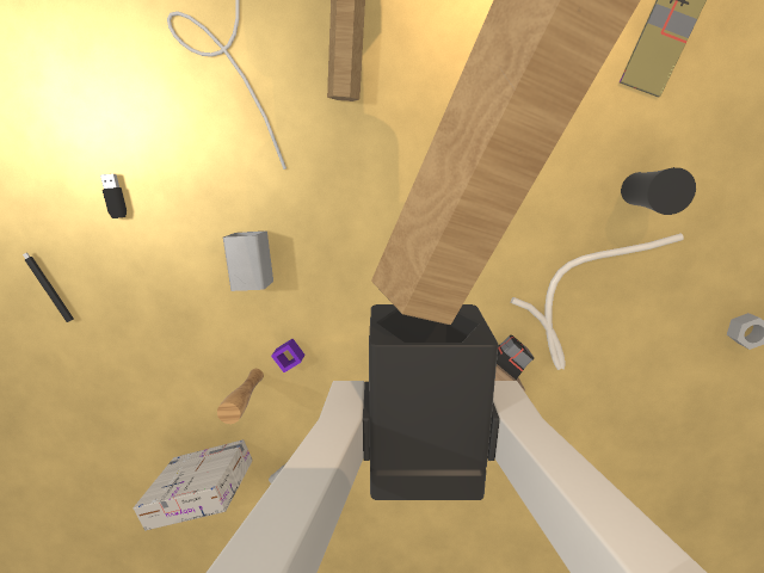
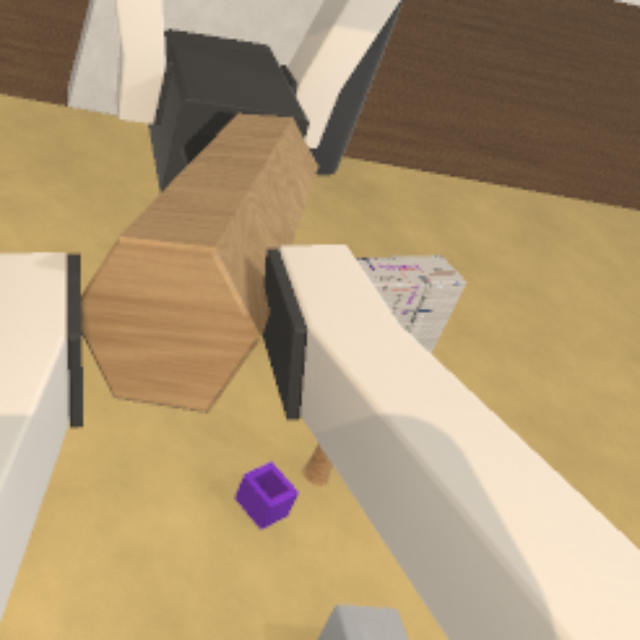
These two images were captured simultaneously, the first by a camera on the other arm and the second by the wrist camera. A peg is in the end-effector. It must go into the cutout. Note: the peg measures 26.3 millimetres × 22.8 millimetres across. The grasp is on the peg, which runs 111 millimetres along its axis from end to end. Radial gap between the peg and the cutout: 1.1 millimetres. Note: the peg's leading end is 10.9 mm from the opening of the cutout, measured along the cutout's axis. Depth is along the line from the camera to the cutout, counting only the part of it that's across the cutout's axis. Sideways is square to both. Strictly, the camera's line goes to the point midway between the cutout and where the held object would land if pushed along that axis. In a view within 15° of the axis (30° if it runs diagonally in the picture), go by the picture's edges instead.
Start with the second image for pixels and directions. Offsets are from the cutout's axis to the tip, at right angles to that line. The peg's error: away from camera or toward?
Toward the camera.

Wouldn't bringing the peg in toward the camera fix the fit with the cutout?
No

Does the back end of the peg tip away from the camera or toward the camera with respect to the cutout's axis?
Toward

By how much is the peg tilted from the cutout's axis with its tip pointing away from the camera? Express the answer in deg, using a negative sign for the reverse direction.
22

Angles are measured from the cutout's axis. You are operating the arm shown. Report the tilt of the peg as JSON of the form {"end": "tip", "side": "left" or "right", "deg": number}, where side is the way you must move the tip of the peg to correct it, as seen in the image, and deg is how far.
{"end": "tip", "side": "left", "deg": 11}

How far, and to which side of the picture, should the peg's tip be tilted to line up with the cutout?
11° to the left

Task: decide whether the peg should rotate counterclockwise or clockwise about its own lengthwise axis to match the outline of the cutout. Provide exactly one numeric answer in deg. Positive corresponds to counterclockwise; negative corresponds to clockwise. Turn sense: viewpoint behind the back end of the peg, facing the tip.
-11

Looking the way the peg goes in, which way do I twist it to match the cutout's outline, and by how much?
Clockwise, 11°
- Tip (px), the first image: (416, 293)
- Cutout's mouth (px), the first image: (428, 322)
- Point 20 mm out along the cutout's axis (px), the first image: (431, 254)
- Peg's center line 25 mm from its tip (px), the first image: (459, 210)
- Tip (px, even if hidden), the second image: (263, 161)
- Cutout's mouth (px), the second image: (234, 159)
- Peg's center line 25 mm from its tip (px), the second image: (249, 184)
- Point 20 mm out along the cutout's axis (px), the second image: (247, 200)
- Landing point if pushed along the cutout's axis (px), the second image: (255, 140)
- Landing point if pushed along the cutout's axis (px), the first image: (415, 331)

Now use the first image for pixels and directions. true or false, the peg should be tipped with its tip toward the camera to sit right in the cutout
true
